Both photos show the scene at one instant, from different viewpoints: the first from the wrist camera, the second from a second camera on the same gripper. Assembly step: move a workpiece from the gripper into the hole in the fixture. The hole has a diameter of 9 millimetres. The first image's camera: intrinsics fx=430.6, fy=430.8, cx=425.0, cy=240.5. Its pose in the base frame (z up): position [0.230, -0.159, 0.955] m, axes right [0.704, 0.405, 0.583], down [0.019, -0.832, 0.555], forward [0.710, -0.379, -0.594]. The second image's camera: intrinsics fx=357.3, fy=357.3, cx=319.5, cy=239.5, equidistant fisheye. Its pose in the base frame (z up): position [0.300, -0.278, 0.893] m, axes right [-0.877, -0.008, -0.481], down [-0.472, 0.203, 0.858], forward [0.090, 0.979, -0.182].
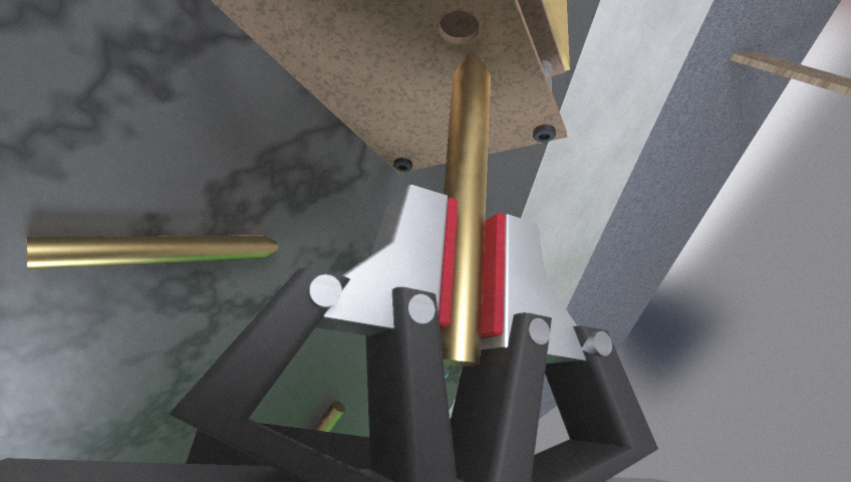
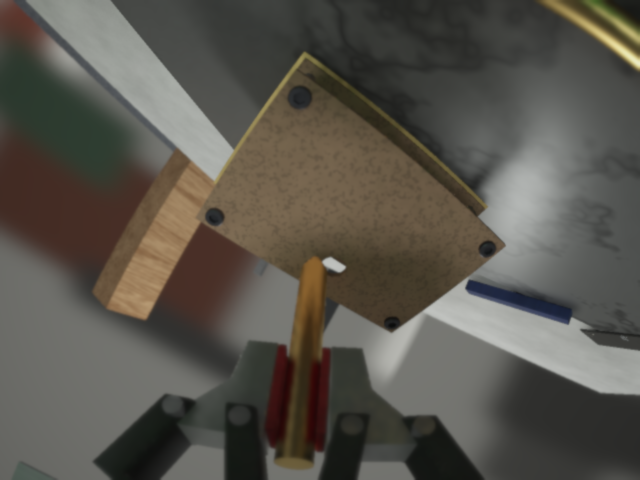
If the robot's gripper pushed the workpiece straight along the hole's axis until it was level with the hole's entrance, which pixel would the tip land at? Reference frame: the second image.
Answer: (315, 256)
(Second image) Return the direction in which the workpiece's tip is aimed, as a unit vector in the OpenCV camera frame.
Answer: [0.06, -0.59, 0.81]
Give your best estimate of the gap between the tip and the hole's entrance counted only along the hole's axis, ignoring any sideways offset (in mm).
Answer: 3 mm
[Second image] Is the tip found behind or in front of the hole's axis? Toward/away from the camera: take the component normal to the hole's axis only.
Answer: In front
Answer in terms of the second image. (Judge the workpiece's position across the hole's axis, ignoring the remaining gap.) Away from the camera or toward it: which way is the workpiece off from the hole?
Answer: toward
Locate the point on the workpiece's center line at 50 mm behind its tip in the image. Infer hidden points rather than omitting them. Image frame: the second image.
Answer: (301, 392)
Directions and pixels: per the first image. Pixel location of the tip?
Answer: (472, 60)
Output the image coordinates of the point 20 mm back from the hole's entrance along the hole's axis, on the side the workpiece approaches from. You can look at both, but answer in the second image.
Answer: (331, 308)
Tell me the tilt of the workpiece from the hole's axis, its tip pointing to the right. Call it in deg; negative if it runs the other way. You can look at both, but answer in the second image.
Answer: 0.0
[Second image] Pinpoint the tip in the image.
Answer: (315, 261)
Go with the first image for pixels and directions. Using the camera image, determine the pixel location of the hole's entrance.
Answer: (458, 28)
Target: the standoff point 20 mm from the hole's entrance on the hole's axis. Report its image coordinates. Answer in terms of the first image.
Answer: (453, 100)
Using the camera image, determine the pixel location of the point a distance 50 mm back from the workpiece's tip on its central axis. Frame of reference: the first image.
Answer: (460, 262)
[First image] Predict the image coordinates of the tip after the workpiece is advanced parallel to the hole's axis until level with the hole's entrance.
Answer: (473, 52)
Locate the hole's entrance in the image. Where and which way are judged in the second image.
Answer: (333, 267)
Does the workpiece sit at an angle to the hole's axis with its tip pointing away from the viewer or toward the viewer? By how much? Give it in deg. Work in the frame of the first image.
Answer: 0.0 deg
